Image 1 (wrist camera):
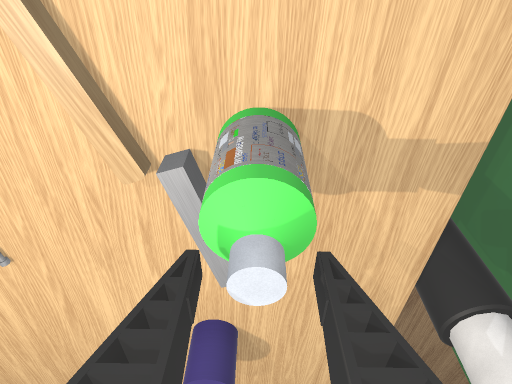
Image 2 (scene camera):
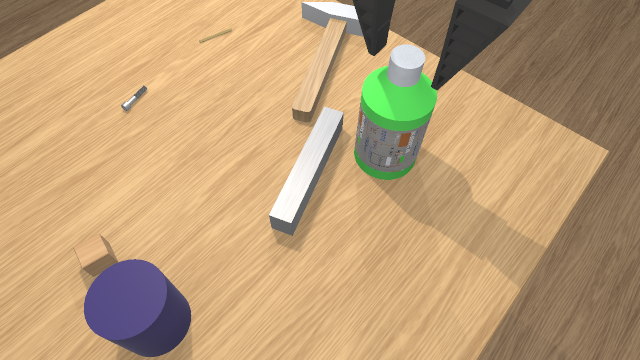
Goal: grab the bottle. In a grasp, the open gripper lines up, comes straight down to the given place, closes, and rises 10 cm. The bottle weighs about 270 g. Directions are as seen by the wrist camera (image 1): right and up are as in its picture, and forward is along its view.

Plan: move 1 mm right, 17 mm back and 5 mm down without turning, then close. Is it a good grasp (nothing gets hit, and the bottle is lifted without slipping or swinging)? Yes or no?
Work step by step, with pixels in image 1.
Open fingertips: (197, 284) and (325, 286)
Their height above the table: 143 mm
Way in: clear.
Between the pads: nothing. They close 5 mm short of it.
Answer: No
